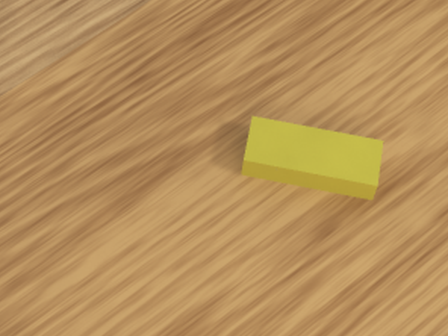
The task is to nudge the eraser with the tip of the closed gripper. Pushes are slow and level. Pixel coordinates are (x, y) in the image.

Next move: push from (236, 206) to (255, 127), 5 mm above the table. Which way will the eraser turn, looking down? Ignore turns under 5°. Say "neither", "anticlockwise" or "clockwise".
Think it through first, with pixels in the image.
In the image, it goes mostly up.
The center of mass is at (311, 157).
The push's line passes left of the center of mass.
Pushing up, left of the center of mass, turns it clockwise.
Answer: clockwise
